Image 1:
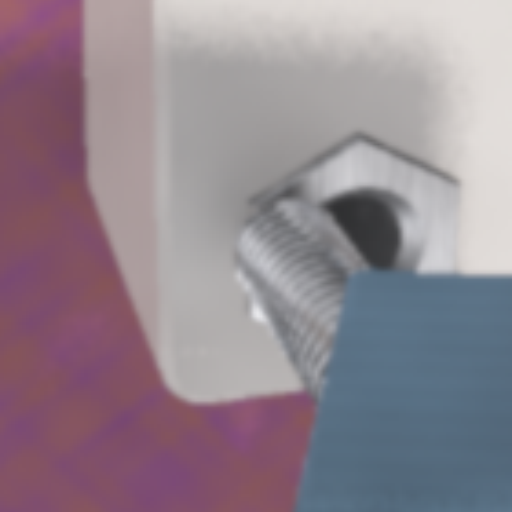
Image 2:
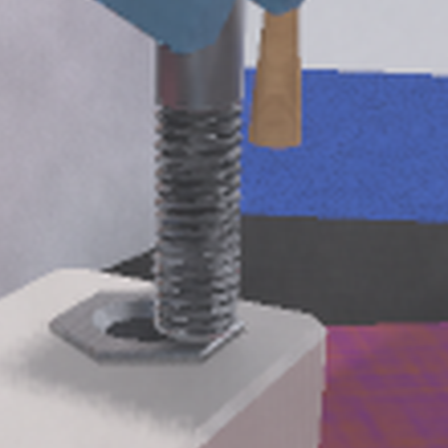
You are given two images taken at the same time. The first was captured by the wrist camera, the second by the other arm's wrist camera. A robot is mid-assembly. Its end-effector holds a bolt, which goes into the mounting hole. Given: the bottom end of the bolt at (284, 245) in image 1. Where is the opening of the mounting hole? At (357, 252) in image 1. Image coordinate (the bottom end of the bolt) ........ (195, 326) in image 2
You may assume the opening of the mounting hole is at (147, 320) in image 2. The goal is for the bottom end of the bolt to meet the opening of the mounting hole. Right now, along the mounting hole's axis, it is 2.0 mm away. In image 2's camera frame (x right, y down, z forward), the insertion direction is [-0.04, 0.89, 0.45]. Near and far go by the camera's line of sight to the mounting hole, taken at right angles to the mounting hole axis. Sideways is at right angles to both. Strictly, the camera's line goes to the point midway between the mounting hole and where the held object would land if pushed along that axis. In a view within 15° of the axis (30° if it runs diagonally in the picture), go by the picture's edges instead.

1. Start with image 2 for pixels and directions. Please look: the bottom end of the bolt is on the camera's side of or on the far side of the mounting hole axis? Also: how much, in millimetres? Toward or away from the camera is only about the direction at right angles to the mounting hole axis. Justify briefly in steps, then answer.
Image 2: tip at (195, 326), mounting hole at (147, 320)
Image 1: tip at (284, 245), mounting hole at (357, 252)
Let g be the gap along the axis, d the offset away from image 2's camera, and s the offset to the right in image 2
s ≈ 6.8 mm
In image 2 it looks -0.7 mm out along the axis: 0.93 g + 0.36 d - 0.01 s = -0.7
In image 1 it looks -5.1 mm out along the axis: 0.56 g + 0.82 d - 0.08 s = -5.1
Solving: g = 2.0 mm, d = -6.9 mm
Answer: Camera's side, 6.9 mm
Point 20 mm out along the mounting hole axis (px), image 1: (423, 343)
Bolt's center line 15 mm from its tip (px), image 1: (328, 313)
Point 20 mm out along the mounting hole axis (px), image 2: (149, 184)
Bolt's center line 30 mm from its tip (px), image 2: (198, 111)
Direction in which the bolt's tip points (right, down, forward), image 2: [-0.03, 0.89, 0.45]
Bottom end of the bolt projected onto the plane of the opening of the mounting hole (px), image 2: (195, 339)
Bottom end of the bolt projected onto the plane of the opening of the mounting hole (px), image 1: (278, 237)

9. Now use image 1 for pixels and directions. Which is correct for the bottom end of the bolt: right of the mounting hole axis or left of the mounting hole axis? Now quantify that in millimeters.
Left, 6.4 mm

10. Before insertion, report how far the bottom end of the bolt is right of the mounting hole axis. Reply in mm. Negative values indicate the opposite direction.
-6.4
